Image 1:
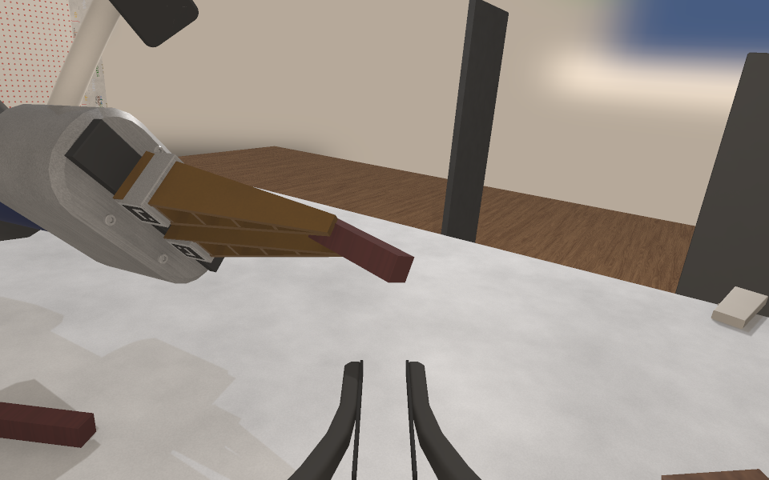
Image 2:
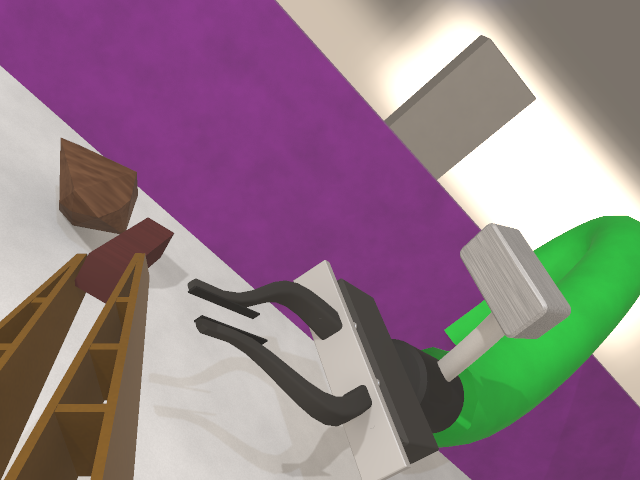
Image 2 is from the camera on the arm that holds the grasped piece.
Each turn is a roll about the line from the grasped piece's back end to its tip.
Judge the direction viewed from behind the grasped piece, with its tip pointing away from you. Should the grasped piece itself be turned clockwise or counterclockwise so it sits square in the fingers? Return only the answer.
counterclockwise

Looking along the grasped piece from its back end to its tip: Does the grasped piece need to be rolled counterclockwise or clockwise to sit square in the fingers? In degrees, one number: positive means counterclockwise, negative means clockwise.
31.7

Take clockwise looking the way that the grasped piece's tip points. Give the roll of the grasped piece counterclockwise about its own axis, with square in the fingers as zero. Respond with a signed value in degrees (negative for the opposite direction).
-31.7

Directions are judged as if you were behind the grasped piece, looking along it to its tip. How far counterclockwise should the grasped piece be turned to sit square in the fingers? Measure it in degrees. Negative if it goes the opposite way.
31.7

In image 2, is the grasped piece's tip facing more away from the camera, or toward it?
away
